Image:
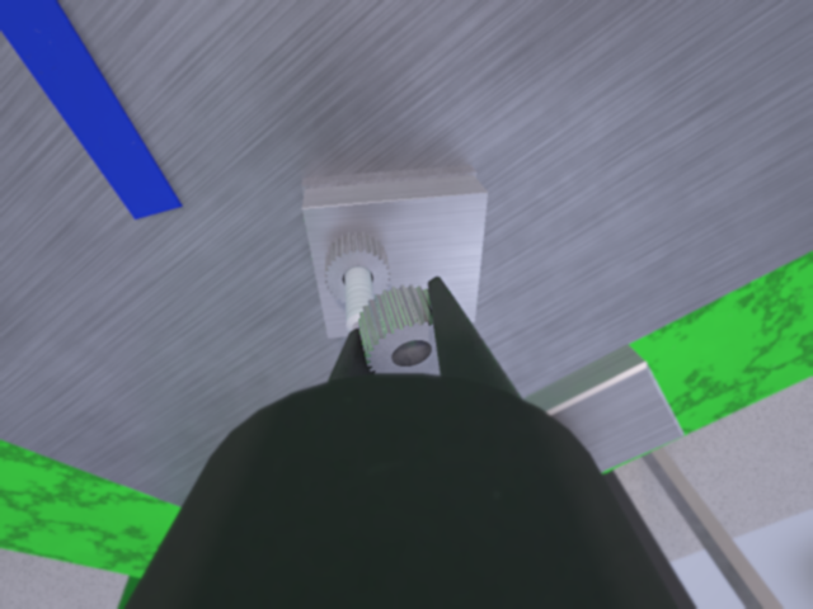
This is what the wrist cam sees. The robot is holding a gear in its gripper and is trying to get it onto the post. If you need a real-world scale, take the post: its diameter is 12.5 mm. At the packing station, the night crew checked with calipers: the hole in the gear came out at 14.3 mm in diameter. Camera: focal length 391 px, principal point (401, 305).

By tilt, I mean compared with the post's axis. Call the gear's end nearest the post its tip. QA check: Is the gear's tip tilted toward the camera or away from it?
The tip is tilted 9° toward the camera.
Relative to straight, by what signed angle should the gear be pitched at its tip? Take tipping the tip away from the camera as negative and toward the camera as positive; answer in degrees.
-9°
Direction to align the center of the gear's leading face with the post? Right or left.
left
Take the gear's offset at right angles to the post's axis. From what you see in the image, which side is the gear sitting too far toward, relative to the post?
The right
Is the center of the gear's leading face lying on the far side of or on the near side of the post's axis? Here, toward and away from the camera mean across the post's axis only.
near side
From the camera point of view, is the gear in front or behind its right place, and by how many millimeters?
In front, 8.5 mm
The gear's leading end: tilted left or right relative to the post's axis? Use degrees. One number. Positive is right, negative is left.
-6
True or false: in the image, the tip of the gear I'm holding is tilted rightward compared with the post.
False
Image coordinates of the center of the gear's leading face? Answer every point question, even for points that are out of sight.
(399, 315)
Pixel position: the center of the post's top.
(362, 328)
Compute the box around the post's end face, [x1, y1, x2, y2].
[351, 320, 372, 336]
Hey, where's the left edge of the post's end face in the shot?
(351, 330)
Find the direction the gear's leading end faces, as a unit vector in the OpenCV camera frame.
[-0.24, -0.69, 0.68]
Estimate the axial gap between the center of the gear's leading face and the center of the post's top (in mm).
5.9 mm
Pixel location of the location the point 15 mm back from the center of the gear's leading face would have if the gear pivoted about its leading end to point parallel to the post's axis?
(404, 342)
